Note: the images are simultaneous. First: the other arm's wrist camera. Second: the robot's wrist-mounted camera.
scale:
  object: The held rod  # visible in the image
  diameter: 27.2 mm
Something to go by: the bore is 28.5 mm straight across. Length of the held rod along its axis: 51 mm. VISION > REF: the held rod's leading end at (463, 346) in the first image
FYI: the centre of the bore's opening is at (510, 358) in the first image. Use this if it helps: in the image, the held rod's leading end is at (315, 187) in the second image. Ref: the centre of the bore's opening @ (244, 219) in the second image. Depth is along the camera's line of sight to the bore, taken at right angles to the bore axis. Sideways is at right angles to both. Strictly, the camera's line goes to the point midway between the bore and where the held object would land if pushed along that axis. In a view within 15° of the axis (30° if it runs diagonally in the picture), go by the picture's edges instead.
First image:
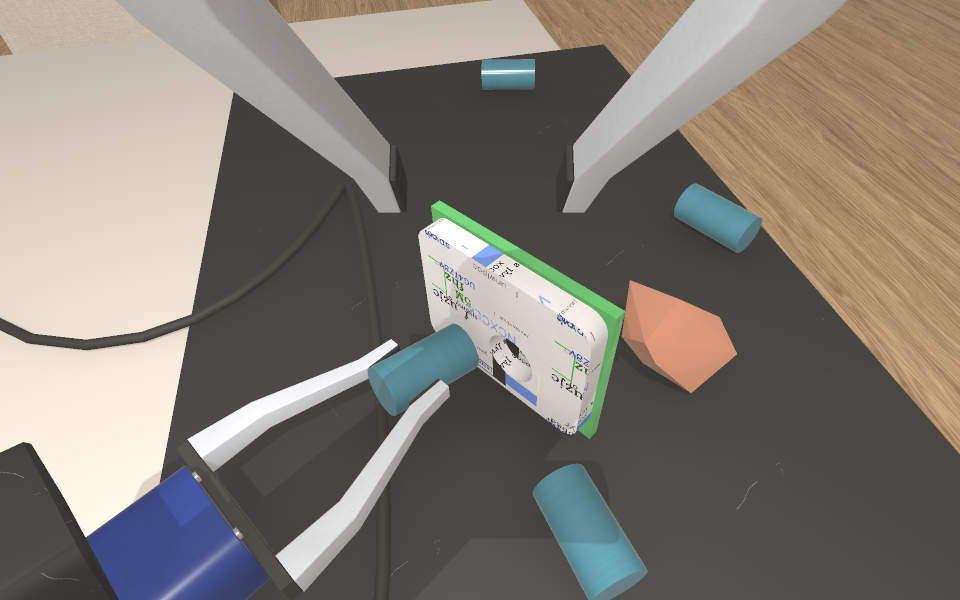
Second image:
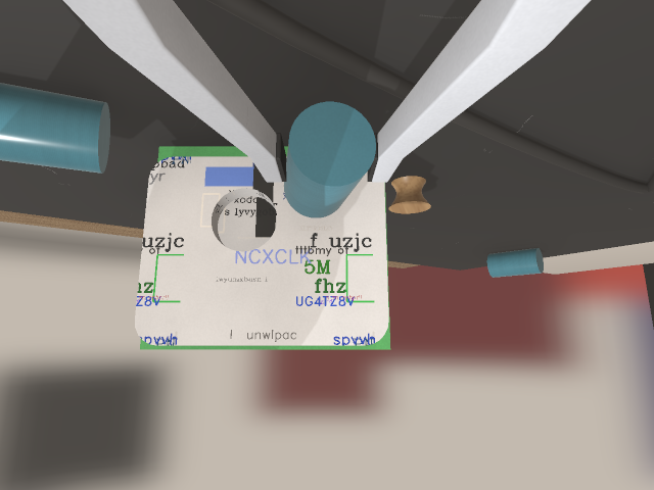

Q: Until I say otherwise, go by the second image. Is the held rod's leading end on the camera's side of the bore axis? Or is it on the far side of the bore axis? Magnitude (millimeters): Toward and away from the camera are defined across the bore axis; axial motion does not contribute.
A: 2 mm to the far side
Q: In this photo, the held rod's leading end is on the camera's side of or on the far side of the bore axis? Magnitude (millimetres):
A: 2 mm to the far side
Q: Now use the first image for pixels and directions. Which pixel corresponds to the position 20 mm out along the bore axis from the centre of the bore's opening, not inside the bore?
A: (482, 383)
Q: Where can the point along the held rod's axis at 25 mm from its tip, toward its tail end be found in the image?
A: (424, 367)
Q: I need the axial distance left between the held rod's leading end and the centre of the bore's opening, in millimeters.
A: 3
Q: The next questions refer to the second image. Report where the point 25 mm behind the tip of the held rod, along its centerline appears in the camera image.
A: (322, 169)
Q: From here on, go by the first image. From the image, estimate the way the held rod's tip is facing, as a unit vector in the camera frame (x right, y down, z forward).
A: [0.78, -0.41, 0.47]
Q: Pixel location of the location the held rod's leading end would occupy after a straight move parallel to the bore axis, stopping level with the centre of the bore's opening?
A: (467, 342)
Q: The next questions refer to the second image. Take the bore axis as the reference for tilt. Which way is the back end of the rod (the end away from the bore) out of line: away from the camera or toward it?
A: Toward it
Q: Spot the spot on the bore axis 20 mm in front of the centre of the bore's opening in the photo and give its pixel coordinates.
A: (233, 205)
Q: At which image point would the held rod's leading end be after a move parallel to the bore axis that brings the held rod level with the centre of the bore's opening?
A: (315, 190)
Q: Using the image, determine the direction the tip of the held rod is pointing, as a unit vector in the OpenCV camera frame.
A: [-0.14, 0.12, 0.98]
